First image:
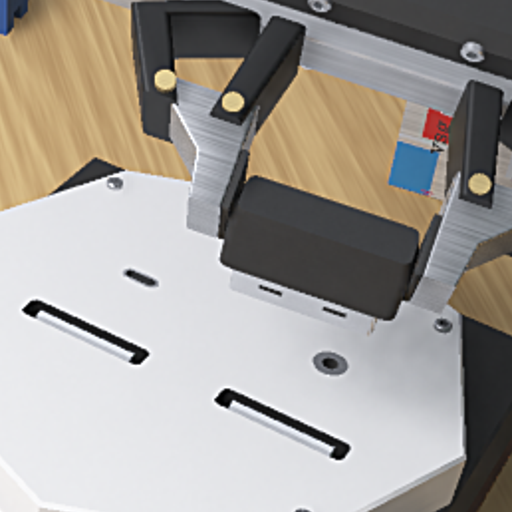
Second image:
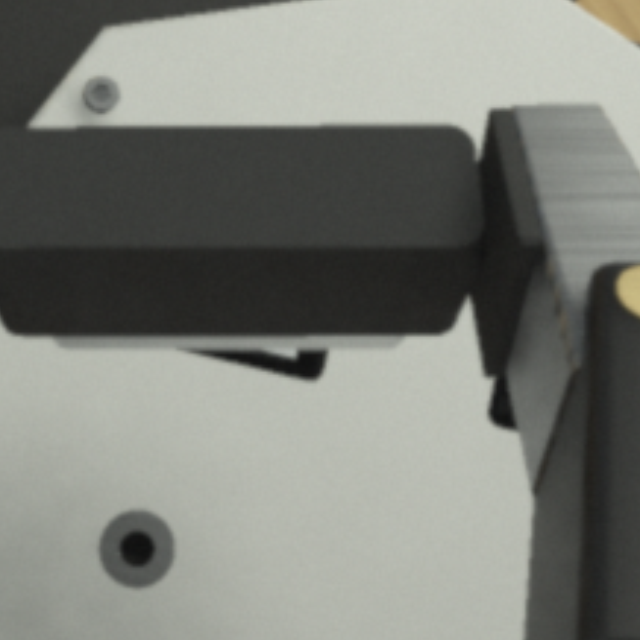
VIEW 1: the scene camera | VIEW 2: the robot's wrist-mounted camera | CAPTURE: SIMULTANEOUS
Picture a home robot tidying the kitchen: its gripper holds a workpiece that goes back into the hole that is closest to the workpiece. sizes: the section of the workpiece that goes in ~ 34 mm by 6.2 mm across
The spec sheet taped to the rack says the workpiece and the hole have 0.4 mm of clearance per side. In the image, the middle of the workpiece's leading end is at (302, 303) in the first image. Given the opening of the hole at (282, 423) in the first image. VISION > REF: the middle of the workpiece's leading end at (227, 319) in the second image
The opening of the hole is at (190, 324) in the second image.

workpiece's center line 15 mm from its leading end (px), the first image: (315, 261)
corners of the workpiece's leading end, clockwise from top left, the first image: (235, 269), (377, 317), (370, 338), (227, 289)
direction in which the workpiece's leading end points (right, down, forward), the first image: [-0.12, 0.52, 0.85]
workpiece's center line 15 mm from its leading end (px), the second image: (227, 258)
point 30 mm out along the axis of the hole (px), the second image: (203, 295)
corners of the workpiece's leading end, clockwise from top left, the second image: (54, 289), (401, 288), (405, 349), (50, 349)
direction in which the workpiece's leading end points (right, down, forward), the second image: [0.03, 0.44, 0.90]
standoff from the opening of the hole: 34 mm
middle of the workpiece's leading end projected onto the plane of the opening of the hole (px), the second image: (208, 346)
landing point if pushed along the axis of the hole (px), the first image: (276, 414)
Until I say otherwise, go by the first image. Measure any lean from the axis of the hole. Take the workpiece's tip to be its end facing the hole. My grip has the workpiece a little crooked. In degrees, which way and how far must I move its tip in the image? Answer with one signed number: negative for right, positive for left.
-3°
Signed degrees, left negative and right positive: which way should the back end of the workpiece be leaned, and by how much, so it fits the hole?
-3°
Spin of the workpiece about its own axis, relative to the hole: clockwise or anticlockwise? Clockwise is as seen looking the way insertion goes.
anticlockwise
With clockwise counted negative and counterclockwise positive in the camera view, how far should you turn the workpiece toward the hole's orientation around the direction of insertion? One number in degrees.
-13°
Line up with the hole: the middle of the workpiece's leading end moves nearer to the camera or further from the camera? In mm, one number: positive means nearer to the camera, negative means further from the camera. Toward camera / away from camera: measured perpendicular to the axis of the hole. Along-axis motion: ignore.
3
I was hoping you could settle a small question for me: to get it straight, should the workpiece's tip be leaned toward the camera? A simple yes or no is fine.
Yes
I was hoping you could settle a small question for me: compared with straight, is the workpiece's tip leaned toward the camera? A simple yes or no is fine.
No
